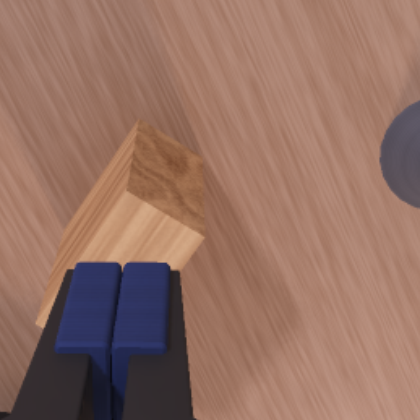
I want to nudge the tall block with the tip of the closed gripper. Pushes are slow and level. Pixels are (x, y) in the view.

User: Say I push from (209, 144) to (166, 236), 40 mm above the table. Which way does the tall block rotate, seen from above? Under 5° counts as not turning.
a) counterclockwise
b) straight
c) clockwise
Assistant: c

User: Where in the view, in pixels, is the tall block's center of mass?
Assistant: (126, 233)
